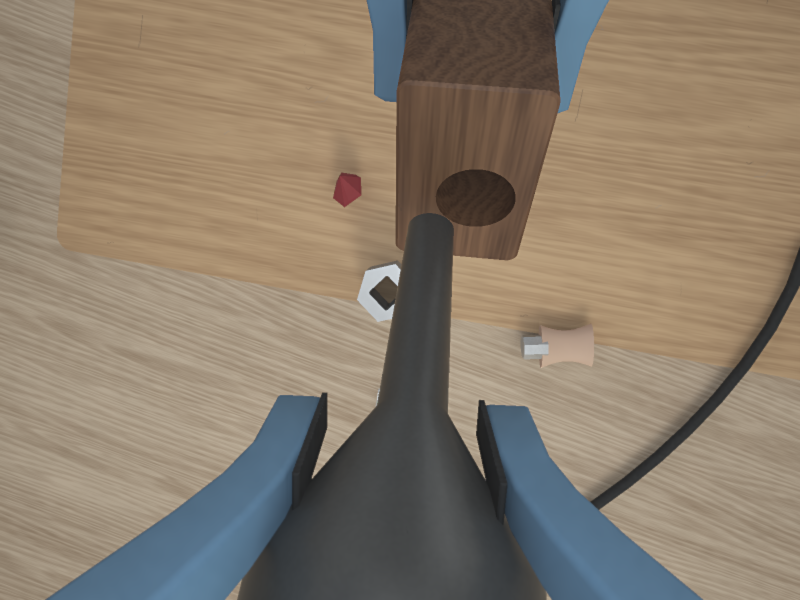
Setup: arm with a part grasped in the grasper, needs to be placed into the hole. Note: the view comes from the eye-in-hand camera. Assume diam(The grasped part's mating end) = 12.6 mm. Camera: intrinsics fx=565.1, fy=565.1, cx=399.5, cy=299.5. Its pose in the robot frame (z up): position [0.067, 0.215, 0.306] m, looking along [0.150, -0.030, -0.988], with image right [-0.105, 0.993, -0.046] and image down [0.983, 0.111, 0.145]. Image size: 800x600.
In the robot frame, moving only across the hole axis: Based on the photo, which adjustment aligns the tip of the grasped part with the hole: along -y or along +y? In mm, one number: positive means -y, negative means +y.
-9.1
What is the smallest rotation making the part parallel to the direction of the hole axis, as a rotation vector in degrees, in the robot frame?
[0, 0, 0]
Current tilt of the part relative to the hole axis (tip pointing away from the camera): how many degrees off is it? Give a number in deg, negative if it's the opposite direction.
0
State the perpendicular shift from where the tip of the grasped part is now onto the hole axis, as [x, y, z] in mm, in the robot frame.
[-2.0, 9.1, 2.1]
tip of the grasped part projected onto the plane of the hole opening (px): (433, 204)
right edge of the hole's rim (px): (515, 201)
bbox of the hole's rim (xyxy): [435, 169, 515, 226]
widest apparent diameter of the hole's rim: 80 px
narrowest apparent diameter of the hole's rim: 57 px
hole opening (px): (475, 199)
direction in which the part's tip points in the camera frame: [0.11, -0.81, 0.57]
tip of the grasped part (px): (430, 229)
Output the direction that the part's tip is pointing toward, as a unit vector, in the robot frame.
[-0.73, 0.00, -0.69]
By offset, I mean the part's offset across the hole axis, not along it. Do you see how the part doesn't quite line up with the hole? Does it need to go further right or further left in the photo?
It needs to go further right.
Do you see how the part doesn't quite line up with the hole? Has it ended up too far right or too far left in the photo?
It's ended up too far left.
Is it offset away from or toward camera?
Away
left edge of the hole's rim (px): (435, 197)
